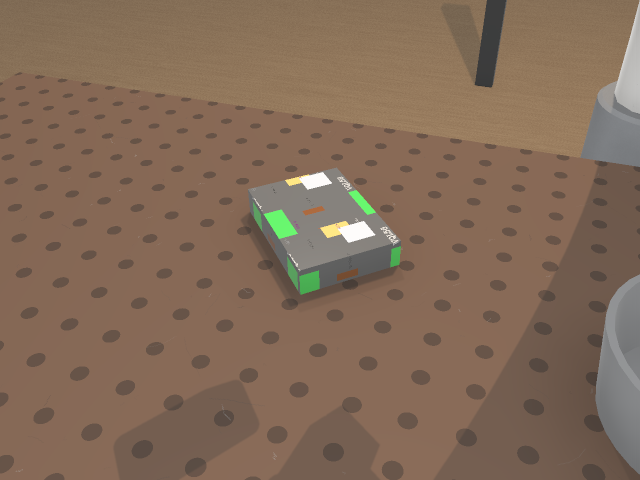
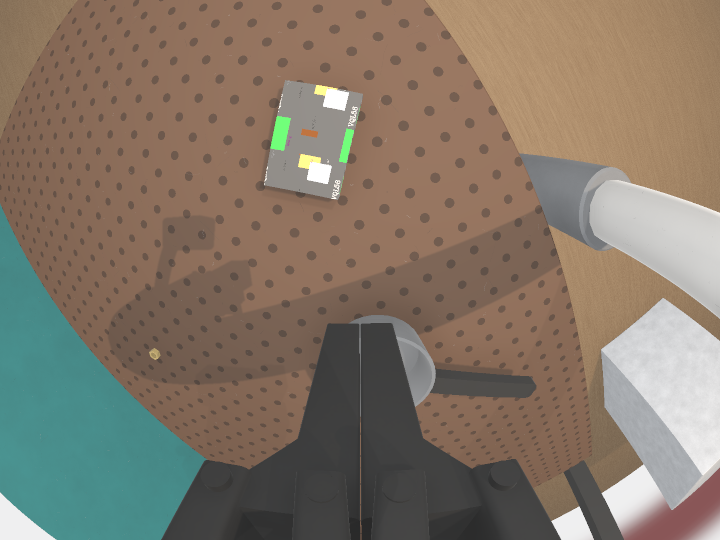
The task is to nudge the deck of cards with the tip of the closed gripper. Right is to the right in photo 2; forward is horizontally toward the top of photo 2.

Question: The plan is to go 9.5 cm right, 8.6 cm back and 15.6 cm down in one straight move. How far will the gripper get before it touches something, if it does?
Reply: All the way
